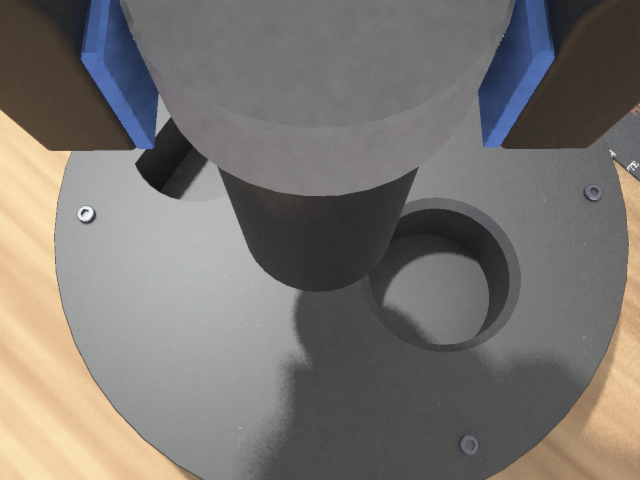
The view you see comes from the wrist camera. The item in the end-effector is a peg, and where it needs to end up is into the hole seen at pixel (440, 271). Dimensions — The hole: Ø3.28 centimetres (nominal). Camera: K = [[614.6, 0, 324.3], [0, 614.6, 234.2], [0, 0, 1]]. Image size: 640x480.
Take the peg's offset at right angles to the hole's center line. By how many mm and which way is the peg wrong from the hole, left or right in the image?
27 mm left

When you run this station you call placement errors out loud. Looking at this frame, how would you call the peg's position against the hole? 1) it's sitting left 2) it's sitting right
1

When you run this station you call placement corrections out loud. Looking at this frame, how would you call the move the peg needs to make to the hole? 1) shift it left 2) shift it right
2
